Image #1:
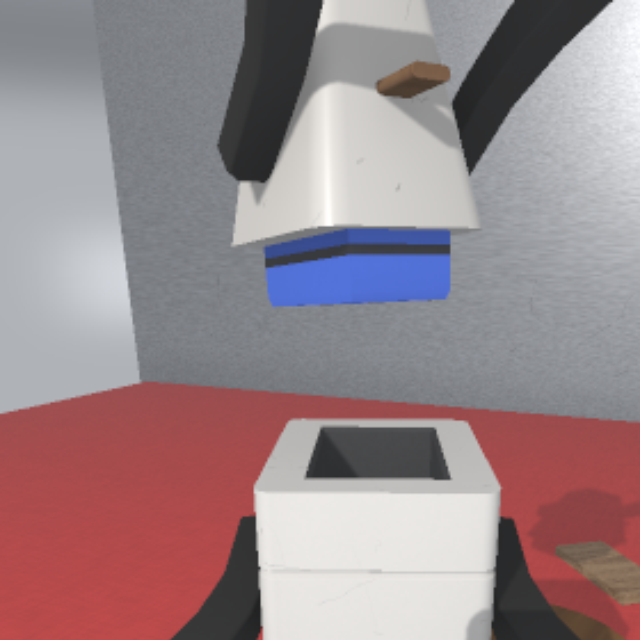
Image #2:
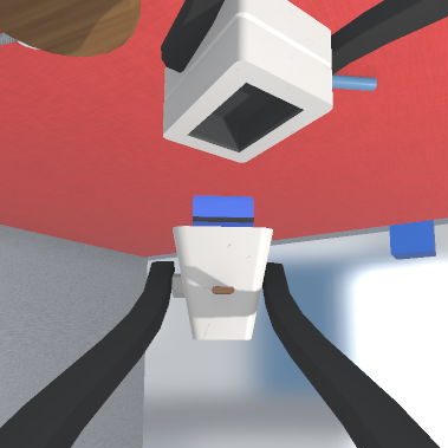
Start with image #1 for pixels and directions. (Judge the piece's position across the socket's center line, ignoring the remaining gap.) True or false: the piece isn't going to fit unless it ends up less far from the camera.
True
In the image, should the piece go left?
No
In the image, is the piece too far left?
Yes
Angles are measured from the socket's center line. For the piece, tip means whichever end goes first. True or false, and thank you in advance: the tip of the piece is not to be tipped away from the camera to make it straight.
False
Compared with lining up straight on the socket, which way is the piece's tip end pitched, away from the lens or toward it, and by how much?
Toward the lens, 4°
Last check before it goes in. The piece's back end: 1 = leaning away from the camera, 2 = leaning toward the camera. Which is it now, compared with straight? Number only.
1
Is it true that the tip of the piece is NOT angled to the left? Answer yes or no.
yes
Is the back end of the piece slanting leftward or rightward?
It slants leftward.
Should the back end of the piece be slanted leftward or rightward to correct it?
It should be slanted rightward.
